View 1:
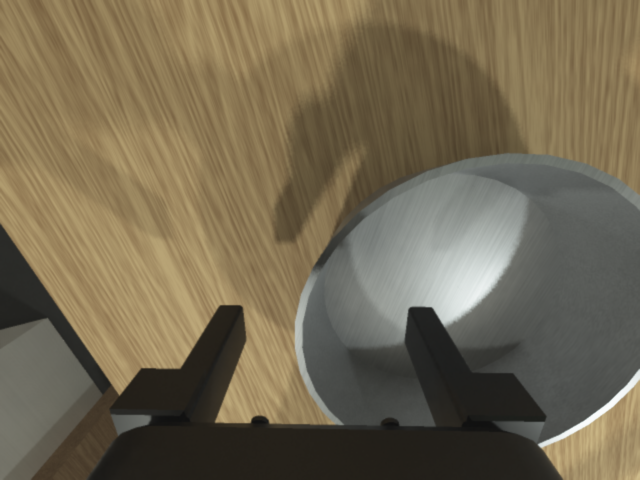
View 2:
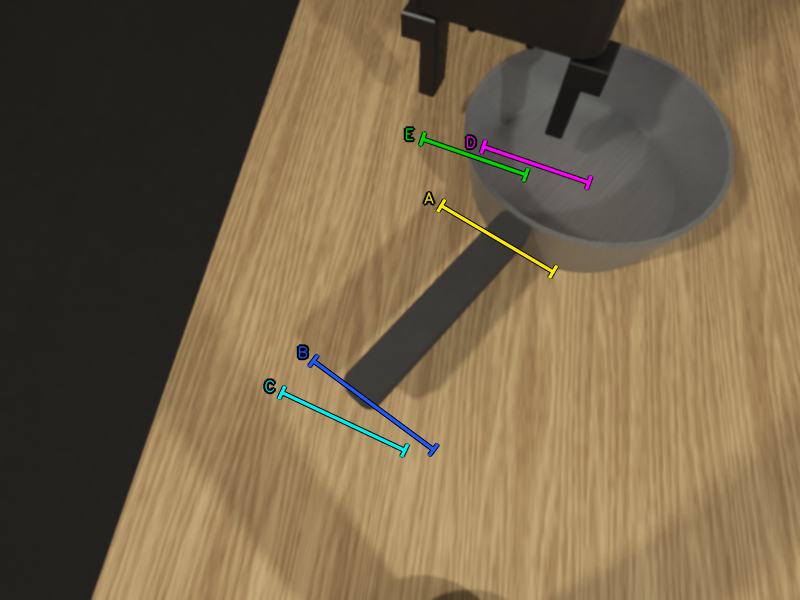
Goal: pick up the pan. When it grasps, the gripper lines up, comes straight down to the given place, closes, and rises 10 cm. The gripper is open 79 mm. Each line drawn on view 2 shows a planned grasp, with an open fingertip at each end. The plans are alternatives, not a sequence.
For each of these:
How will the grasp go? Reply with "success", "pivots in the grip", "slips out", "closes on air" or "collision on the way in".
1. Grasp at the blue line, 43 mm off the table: pivots in the grip
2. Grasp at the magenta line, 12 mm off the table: collision on the way in
